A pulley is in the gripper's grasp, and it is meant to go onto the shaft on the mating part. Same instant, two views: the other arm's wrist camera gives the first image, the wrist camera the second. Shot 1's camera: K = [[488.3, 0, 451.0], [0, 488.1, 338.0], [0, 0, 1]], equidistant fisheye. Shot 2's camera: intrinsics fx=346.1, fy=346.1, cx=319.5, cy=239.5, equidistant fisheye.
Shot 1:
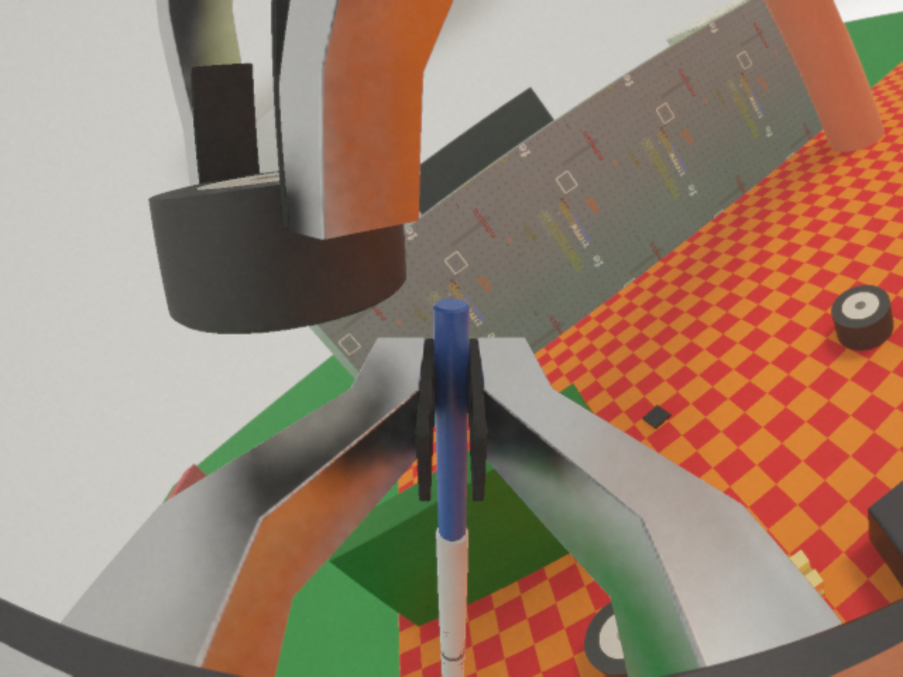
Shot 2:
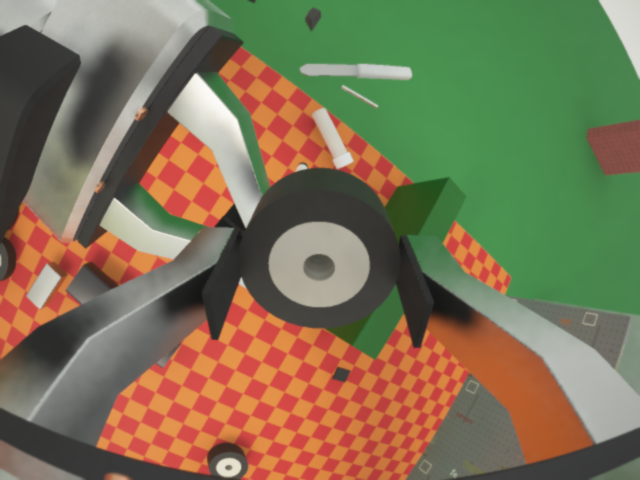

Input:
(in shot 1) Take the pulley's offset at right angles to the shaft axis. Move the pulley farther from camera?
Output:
No
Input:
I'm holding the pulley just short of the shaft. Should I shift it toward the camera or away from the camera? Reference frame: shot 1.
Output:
I should shift it toward the camera.
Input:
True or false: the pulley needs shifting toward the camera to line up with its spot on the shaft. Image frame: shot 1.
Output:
True
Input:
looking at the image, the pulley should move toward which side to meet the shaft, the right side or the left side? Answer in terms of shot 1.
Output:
the right side
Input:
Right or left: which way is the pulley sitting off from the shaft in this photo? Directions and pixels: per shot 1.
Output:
left
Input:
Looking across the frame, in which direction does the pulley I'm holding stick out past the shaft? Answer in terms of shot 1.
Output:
To the left.
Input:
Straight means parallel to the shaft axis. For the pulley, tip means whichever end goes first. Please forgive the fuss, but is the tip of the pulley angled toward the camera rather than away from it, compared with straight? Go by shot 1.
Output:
Yes
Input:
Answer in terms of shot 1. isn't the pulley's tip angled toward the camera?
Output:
yes
